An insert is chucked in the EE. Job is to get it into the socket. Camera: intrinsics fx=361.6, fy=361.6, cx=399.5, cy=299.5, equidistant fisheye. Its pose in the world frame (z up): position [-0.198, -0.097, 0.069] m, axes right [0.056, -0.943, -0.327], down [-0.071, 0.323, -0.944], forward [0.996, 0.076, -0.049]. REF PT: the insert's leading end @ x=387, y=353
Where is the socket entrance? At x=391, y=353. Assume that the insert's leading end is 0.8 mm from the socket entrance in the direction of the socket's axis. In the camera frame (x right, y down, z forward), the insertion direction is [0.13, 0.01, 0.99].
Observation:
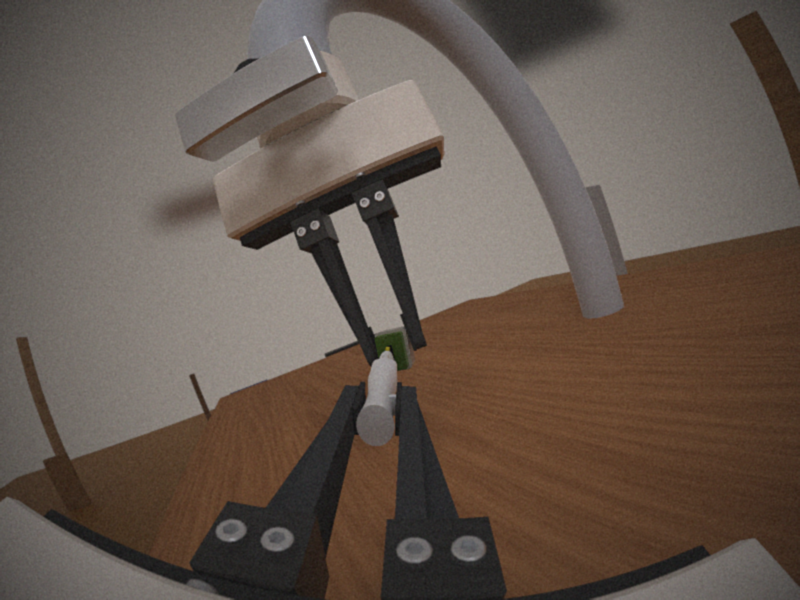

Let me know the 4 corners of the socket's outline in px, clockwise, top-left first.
x=387, y=346, x=391, y=345, x=394, y=359, x=390, y=360

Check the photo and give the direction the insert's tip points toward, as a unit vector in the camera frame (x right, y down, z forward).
[0.02, -0.19, 0.98]

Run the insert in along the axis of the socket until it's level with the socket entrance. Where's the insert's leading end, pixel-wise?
x=388, y=353

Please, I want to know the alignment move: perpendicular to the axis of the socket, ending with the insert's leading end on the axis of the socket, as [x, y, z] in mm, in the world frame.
[-0.1, -1.4, -0.3]

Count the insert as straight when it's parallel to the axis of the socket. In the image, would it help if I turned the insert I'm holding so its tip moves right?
Yes

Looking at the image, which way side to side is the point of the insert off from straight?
Left

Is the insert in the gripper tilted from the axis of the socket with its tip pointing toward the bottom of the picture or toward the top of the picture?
Up

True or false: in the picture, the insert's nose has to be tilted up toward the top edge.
False

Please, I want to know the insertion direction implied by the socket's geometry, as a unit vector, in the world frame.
[0.99, -0.04, -0.10]

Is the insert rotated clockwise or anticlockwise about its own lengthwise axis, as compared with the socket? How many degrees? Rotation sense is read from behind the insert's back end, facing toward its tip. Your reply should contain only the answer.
Clockwise, 12°

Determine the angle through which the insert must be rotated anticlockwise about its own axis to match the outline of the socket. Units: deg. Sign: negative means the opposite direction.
12

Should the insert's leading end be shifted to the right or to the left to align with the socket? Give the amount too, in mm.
Right, 1.4 mm

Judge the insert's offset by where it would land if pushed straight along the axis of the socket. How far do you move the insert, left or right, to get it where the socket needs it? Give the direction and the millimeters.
1.4 mm right

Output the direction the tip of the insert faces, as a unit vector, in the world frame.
[0.99, -0.01, 0.12]

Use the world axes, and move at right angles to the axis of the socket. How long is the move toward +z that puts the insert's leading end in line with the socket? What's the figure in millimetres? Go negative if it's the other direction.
-0.3

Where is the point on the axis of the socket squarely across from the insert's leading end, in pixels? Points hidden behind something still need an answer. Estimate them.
x=390, y=353
